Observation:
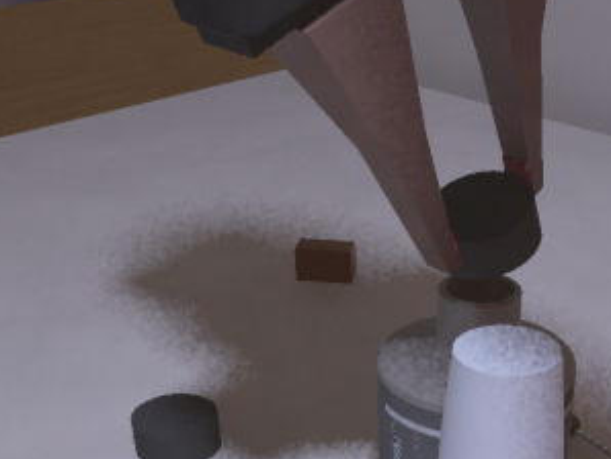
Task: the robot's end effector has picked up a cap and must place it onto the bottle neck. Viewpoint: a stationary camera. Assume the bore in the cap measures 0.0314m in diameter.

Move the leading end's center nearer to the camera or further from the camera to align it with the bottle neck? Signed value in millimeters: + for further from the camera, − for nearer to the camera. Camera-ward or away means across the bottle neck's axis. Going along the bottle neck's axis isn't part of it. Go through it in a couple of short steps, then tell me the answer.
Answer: Leading end at [488, 243], bottle neck at [480, 287]
Gap along the axis ≈ 17.2 mm
Pushed straight on, it lands at [486, 290]
Its miss has a component of 2.3 px nearer to the camera
Scale that way ≈ 1.22 px/mm
Offset = 2.3 / 1.22 = 1.9 mm
Final answer: 1.9
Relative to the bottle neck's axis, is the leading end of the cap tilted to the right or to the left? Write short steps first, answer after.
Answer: Leading end at [488, 243]
10 mm back along its center line: [482, 219]
If it were straight, that would be at [490, 214]
The difference has a component of 7.1 px to the left
At about 3.03 px/mm, that's 7.1 / 3.03 = 2.3 mm
Its upper end leans asin(2.3 / 10) = 13° that way, so its leading end points to the right
Final answer: Right
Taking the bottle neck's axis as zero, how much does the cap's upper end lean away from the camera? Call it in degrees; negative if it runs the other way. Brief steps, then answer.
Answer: If it were straight, the cap would be seen about 68° from end-on
It's seen about 52° from end-on
Its upper end leans 68 - 52 = 16° nearer to the camera, so its leading end points further from the camera
Final answer: -16
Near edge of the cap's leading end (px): [491, 278]
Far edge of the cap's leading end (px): [486, 210]
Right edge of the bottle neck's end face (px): [520, 289]
